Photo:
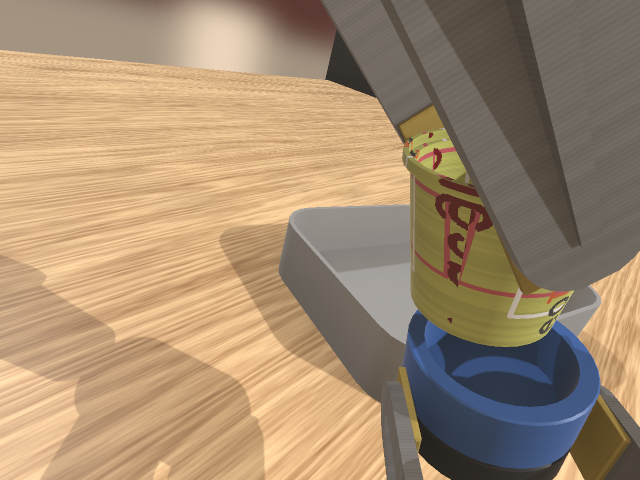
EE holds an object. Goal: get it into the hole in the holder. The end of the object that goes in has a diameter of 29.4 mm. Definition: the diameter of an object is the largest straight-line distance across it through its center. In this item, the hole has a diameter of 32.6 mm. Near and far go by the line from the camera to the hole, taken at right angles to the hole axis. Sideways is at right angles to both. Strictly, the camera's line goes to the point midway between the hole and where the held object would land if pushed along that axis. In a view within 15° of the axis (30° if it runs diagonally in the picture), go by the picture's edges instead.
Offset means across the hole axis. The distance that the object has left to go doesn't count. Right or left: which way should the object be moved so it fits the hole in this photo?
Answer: right
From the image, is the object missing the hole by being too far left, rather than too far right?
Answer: Yes
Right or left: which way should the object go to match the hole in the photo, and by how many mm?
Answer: Right, 6 mm
